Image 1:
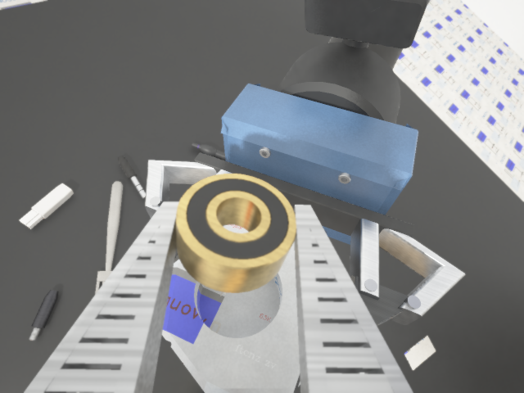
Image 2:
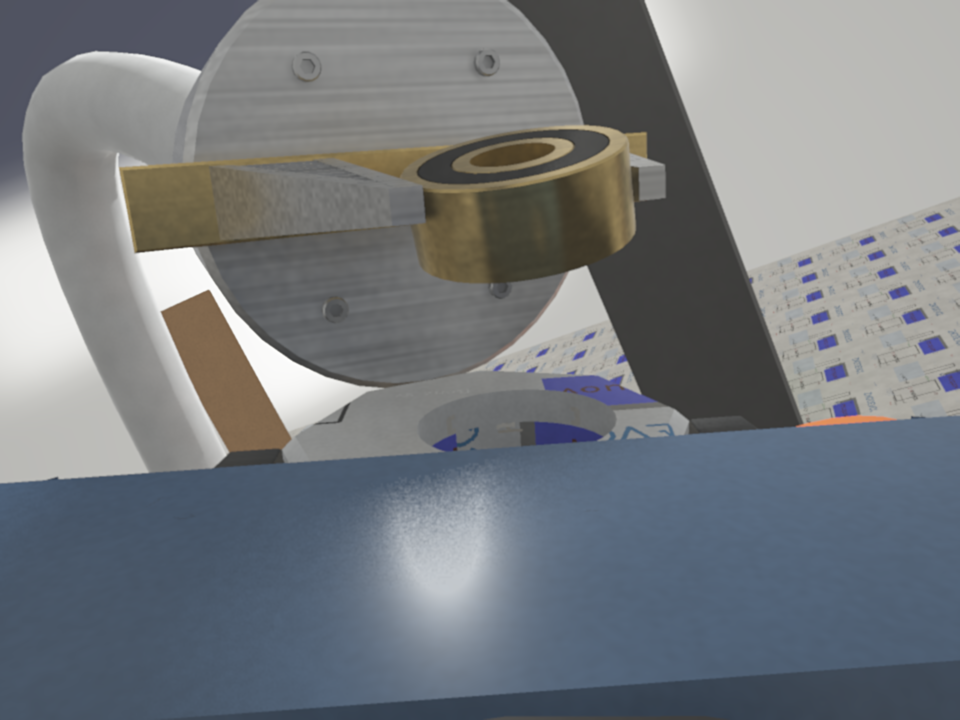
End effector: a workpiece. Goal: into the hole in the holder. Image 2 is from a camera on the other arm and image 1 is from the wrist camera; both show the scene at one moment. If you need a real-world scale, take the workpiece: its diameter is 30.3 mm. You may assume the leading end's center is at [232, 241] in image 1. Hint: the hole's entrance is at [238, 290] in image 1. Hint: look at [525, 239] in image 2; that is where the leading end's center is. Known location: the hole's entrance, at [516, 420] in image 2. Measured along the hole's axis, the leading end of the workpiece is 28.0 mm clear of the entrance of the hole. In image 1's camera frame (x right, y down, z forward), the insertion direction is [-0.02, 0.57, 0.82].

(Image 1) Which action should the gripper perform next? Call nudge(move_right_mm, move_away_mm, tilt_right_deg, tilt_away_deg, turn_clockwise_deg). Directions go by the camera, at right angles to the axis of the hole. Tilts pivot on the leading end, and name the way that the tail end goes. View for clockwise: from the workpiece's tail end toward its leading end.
nudge(-0.2, -5.0, -12, -7, 0)
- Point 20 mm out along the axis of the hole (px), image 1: [235, 268]
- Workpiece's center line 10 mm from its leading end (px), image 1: [238, 219]
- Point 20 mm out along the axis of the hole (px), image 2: [508, 291]
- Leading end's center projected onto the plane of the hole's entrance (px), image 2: [535, 428]
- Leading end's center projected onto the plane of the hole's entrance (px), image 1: [237, 276]
